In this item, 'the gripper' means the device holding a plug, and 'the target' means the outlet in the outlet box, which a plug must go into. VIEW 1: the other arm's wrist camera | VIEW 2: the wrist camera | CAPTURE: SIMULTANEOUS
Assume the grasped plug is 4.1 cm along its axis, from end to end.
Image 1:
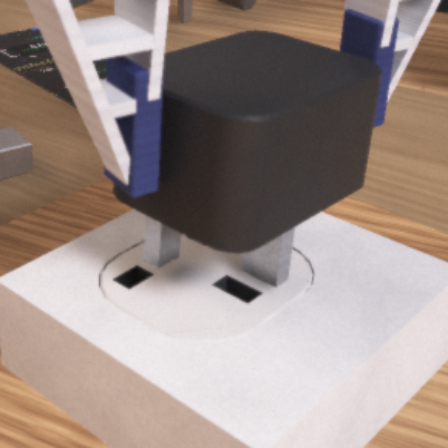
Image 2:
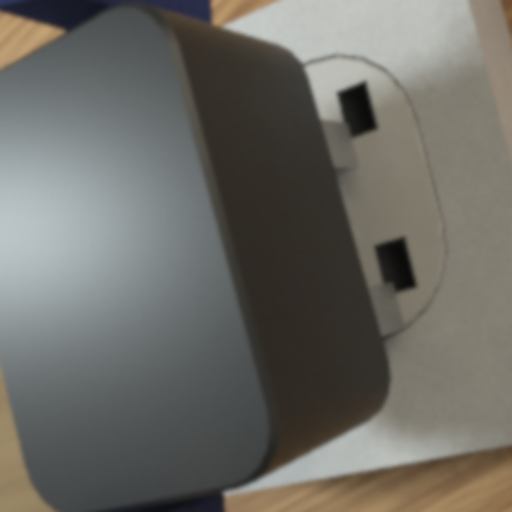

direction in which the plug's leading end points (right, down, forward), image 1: [-0.06, 0.95, 0.32]
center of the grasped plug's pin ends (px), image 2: (306, 248)

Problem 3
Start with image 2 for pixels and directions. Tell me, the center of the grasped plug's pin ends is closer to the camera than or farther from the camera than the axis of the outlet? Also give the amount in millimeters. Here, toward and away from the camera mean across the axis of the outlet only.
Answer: 0 mm
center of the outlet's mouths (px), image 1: (206, 273)
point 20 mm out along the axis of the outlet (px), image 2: (235, 197)
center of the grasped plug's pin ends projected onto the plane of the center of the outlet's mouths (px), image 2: (310, 249)
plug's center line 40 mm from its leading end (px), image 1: (254, 71)

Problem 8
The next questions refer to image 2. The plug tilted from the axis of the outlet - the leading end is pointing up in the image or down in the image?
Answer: up
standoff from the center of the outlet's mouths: 1 mm
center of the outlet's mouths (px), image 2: (316, 207)
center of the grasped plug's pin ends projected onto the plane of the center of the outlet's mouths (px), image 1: (233, 266)
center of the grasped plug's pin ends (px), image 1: (233, 260)
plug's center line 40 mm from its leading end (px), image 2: (98, 270)

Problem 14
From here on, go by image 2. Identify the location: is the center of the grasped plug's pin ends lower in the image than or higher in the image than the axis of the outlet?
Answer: lower

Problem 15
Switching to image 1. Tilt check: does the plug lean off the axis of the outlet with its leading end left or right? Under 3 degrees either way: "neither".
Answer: left

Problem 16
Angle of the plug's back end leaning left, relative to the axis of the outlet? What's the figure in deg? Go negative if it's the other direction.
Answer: -4
